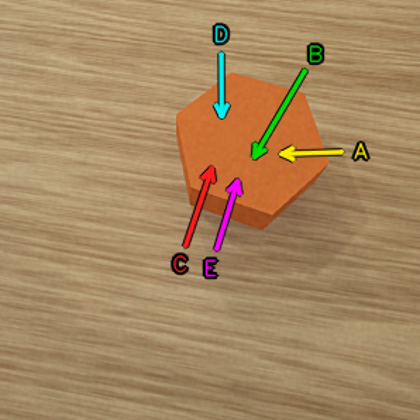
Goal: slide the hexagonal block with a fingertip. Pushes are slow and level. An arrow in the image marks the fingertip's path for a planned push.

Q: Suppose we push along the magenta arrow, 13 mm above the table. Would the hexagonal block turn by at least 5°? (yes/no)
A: no
